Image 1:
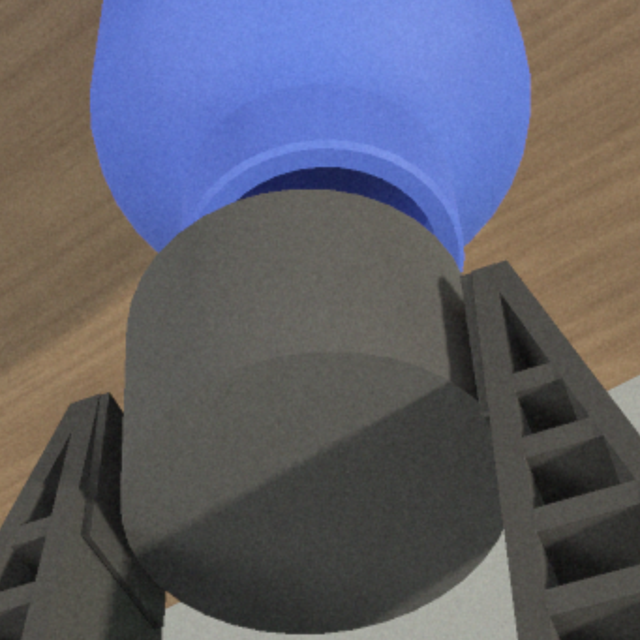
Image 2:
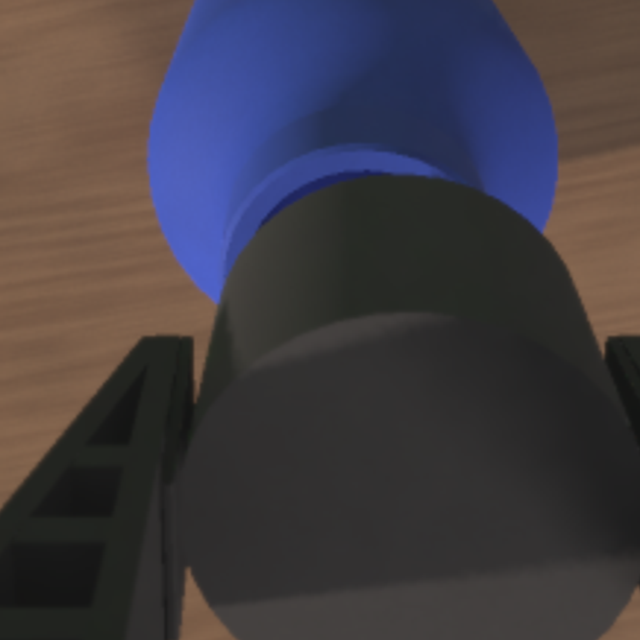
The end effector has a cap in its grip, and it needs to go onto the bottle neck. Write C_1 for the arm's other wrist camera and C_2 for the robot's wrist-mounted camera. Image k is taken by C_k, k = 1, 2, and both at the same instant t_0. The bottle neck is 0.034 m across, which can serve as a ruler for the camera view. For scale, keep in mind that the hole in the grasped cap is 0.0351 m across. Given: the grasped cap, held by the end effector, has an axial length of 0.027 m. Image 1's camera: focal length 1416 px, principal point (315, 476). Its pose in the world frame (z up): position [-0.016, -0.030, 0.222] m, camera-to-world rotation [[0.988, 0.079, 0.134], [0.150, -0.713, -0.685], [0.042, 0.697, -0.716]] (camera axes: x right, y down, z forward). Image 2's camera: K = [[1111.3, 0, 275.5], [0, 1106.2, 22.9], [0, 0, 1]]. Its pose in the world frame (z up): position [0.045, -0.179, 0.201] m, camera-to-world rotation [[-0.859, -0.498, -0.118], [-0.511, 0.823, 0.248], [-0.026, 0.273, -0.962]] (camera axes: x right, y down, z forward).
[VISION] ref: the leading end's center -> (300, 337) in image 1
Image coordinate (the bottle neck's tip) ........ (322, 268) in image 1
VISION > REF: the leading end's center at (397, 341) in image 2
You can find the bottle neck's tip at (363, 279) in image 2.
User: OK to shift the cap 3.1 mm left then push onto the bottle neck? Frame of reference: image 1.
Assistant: Not yet. That move goes the wrong way. Shift the cap 3.1 mm right. Then guide it straight on.
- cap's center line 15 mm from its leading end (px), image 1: (310, 424)
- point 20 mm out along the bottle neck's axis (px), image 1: (331, 376)
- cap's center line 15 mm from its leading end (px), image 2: (404, 429)
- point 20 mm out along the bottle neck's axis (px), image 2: (373, 379)
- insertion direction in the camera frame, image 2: [0.03, -0.27, 0.96]
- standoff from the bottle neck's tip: 12.2 mm
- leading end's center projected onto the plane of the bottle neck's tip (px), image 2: (389, 284)
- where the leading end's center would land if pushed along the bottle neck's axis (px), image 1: (296, 273)
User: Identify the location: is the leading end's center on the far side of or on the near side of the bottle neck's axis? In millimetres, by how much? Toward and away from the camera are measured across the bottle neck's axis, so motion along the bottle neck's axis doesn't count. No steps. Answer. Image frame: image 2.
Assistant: far side, 1.0 mm
